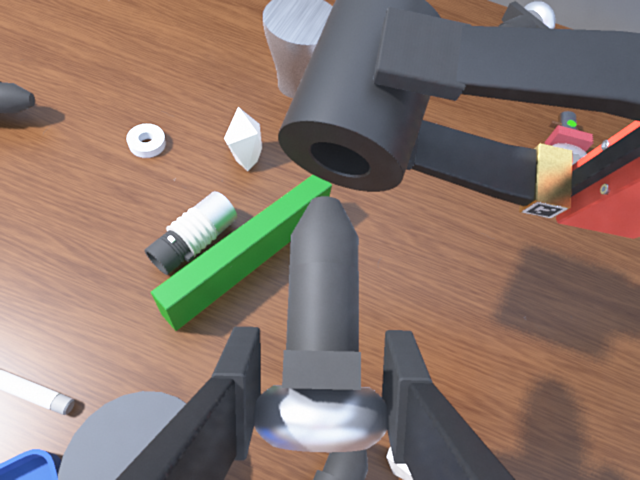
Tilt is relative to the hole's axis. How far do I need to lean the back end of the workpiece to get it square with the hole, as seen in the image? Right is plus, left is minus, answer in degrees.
-18°
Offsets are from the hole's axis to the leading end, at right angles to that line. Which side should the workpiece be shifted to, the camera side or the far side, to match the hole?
The far side, 10.0 mm.
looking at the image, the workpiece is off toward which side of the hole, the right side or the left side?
the right side
